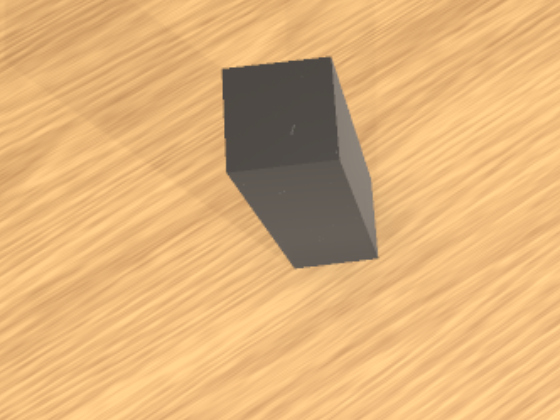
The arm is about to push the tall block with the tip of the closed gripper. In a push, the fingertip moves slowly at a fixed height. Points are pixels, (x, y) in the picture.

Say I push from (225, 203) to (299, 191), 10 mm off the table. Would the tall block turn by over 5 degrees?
Yes
